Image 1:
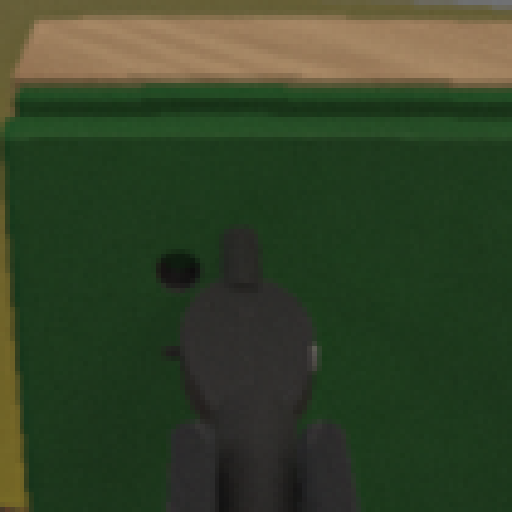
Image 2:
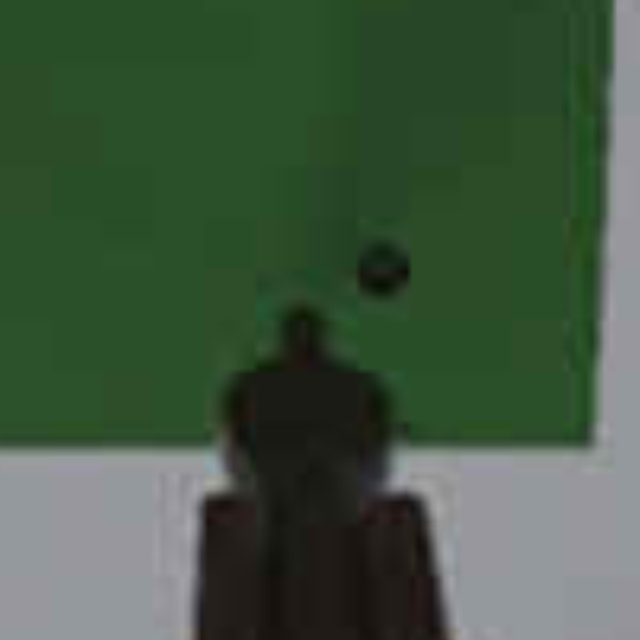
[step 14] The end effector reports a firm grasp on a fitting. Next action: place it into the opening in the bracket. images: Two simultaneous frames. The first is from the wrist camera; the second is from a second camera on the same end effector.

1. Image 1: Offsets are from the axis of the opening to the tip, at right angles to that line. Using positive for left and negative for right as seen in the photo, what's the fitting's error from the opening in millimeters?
-6.2 mm
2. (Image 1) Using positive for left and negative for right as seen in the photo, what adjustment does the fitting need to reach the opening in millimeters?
+6.2 mm
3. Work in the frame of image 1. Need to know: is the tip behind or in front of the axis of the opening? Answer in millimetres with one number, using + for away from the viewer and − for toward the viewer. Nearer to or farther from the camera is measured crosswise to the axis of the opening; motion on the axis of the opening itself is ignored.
-4.2
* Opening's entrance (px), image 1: (178, 271)
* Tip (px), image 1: (240, 242)
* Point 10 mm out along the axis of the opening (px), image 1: (176, 315)
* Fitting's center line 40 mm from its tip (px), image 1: (254, 451)
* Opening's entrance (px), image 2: (382, 269)
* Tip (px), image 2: (302, 328)
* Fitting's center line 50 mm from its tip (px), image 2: (314, 591)
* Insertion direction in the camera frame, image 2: [0.00, -0.32, 0.95]
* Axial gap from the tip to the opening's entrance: 2.3 mm
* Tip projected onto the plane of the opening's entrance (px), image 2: (301, 321)
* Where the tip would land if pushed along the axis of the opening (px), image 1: (239, 233)
